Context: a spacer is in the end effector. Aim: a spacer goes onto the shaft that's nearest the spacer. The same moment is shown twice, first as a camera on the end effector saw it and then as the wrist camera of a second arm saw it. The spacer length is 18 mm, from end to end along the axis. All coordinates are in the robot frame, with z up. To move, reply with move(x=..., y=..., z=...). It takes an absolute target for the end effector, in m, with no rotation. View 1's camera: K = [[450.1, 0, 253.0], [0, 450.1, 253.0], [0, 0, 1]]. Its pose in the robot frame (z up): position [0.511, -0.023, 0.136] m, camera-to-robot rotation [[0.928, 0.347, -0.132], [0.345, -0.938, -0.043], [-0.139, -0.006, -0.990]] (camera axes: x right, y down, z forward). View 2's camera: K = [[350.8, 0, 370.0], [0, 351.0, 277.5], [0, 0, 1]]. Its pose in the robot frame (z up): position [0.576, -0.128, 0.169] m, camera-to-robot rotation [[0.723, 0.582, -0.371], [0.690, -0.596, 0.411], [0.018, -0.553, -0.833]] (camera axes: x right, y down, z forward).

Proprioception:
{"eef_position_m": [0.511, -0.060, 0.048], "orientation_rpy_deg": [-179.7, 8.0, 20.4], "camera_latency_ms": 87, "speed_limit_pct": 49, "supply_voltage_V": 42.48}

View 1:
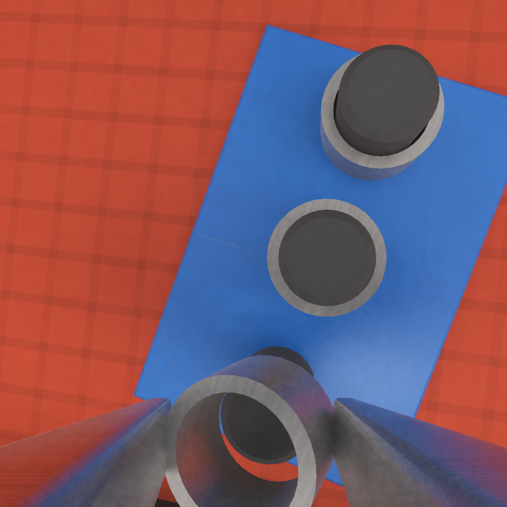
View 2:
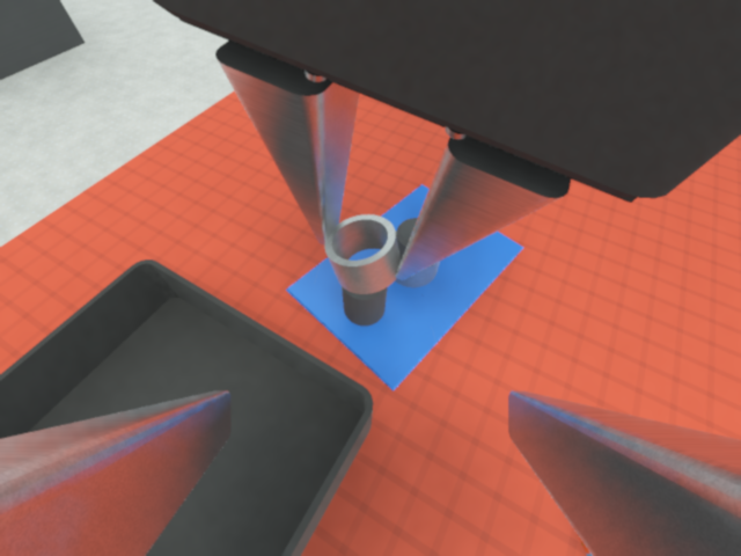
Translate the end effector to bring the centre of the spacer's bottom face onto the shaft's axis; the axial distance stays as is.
move(x=0.510, y=-0.062, z=0.048)

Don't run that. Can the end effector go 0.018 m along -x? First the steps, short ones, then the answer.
Now at [0.511, -0.060, 0.048]
Move by [-0.018, 0.000, 0.000]
x: 0.511 - 0.018 = 0.493
y: -0.060 + 0.000 = -0.060
z: 0.048 + 0.000 = 0.048
Answer: move(x=0.493, y=-0.060, z=0.048)
